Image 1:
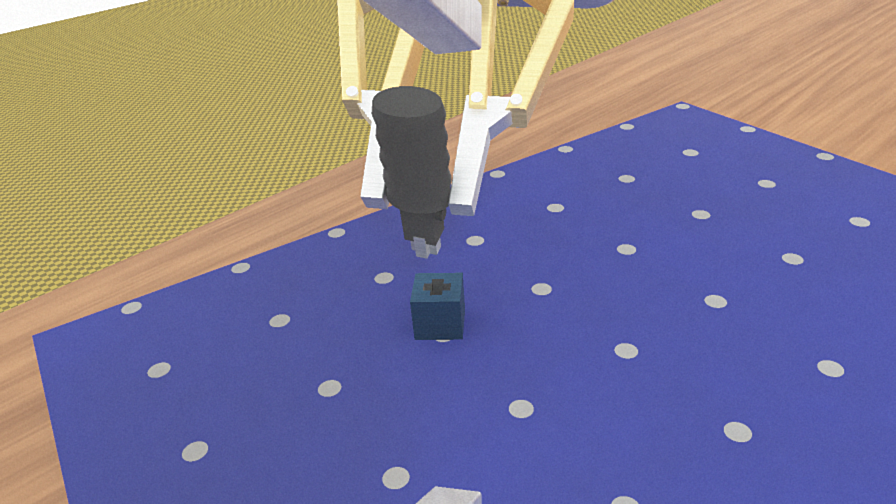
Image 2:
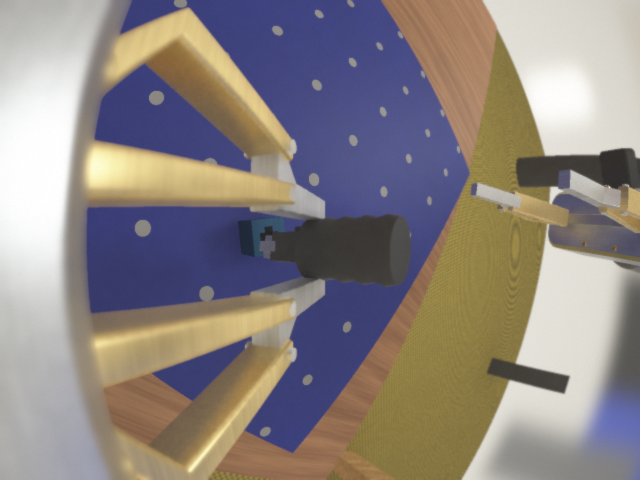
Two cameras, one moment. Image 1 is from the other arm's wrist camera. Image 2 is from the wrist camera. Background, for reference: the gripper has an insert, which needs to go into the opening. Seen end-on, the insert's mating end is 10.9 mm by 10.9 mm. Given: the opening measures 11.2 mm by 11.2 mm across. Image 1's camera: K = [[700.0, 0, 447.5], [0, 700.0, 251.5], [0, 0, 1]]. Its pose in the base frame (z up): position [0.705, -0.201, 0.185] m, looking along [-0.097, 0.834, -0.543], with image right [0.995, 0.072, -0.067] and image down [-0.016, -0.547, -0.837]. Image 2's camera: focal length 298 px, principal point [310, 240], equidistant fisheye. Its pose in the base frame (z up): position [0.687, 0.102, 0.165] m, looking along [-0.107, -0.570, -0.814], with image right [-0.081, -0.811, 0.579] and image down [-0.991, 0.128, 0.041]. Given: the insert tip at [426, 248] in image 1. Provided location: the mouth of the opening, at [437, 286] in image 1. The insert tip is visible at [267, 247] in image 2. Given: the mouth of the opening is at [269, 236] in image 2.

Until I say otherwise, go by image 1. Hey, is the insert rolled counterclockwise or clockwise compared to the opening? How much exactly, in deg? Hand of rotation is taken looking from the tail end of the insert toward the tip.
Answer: clockwise, 16.1 degrees
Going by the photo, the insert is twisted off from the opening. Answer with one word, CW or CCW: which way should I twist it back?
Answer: CCW
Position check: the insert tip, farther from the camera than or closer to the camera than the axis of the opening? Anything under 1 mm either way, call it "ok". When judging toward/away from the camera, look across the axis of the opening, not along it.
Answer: farther
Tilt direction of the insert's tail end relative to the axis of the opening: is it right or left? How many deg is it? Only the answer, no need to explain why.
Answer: left, 1.3 degrees
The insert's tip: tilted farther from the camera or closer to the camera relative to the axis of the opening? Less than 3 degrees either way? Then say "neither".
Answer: farther
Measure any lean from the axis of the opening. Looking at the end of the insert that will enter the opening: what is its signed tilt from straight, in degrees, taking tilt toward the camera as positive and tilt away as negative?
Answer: -13.1°
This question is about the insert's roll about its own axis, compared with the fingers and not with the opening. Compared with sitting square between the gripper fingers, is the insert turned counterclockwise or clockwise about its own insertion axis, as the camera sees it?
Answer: Clockwise
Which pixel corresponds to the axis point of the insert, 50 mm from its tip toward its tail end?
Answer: [413, 150]
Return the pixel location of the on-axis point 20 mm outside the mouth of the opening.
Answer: [433, 245]
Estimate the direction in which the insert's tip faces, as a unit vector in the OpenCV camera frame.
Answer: [0.07, 0.69, 0.72]
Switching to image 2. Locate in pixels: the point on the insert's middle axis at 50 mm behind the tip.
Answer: [352, 249]
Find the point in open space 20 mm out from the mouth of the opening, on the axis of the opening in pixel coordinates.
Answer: [288, 237]
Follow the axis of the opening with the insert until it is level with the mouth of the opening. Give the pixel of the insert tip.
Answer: [256, 245]
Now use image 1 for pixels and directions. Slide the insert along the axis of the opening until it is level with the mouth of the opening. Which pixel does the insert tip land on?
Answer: [429, 275]
